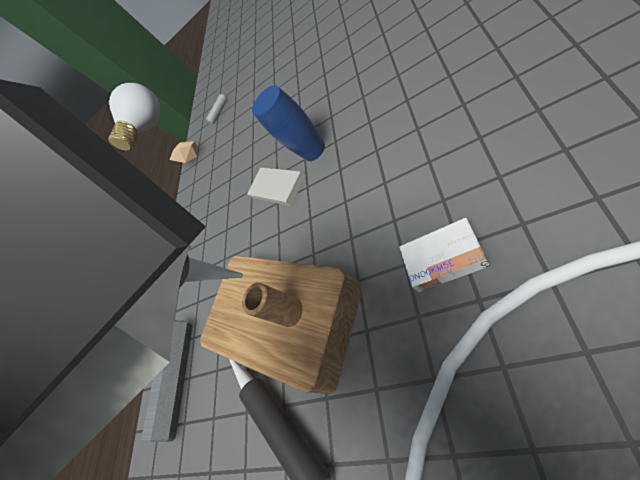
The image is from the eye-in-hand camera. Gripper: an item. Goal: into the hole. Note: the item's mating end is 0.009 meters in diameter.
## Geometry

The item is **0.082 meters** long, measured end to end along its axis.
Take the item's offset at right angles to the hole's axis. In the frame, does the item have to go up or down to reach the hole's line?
It has to go down in the frame.
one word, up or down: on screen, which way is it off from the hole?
up
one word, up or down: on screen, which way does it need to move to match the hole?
down
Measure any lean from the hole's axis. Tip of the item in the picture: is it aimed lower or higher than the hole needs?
higher
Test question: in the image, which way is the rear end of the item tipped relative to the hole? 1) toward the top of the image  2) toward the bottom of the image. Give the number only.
2
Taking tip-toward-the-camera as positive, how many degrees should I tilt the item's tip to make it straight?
-4 degrees
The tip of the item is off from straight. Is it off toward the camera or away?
toward
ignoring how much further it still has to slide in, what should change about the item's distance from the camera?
make it farther
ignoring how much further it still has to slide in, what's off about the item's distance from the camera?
it's too close
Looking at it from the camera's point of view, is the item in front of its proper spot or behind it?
front
